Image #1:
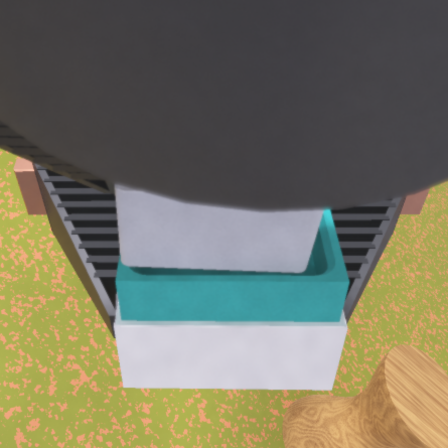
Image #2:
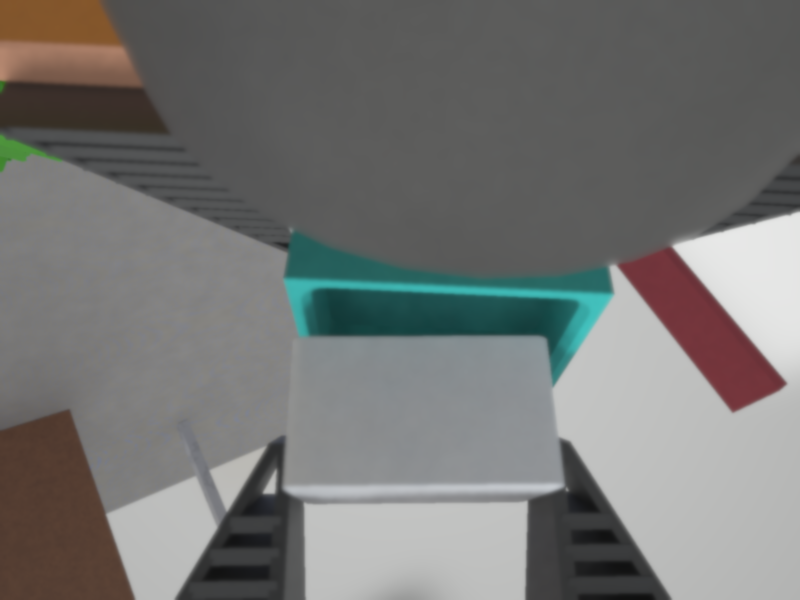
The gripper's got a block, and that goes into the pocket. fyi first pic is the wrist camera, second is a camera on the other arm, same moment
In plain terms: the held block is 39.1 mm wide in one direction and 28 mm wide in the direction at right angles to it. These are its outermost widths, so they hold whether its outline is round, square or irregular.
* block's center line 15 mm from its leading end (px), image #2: [418, 452]

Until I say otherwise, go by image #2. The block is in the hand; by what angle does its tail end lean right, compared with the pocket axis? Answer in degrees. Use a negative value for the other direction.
3

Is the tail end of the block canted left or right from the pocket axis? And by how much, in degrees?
right, 3°

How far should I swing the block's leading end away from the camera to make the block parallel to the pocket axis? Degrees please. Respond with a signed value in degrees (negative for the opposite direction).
7

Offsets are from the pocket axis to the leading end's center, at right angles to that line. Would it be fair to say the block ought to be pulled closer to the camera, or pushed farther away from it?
pulled

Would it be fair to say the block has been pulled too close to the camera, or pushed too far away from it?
pushed
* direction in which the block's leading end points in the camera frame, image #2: [-0.01, -0.91, 0.41]
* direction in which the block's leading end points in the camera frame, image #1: [-0.02, 0.66, 0.75]
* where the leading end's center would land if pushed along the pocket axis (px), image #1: [212, 230]
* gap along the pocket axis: 2.9 mm
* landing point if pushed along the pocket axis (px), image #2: [416, 349]
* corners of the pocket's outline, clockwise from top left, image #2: [307, 291], [586, 304], [538, 385], [325, 375]
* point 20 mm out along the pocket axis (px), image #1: [231, 149]
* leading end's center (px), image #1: [213, 220]
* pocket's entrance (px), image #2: [438, 344]
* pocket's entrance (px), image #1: [228, 223]
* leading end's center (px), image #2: [416, 364]
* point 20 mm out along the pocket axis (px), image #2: [437, 460]

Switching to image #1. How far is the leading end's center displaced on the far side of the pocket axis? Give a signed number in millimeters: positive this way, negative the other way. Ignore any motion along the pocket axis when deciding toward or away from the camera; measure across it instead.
-2.5
